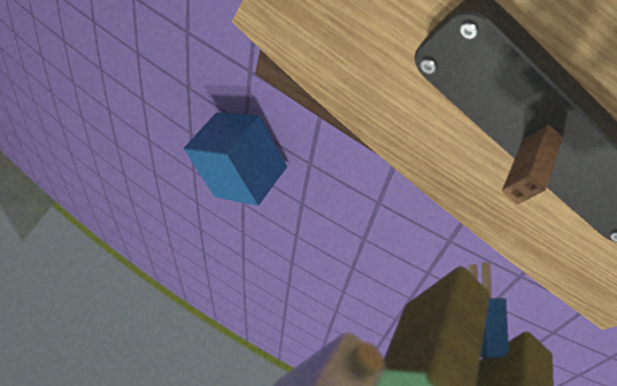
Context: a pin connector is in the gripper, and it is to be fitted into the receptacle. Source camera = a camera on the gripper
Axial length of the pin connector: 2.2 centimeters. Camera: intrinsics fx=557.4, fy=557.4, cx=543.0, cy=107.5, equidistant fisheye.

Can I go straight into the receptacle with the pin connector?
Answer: Not yet. Swing the pin connector's back end 23 deg left and 26 deg towards the camera, pivoting on its tip. Move the pin connector 3.6 mm right and 3.9 mm towards the camera. Then guide it straight in.
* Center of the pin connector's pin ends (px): [479, 263]
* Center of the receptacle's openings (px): [523, 190]
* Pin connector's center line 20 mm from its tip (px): [482, 349]
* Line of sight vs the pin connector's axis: 84 deg
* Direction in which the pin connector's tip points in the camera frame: [-0.06, -0.93, 0.37]
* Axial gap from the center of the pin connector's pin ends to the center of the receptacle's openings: 22.4 mm
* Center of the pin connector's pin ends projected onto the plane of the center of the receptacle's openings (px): [506, 194]
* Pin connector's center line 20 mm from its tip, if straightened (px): [450, 336]
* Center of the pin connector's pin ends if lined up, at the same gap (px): [497, 260]
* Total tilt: 34 deg
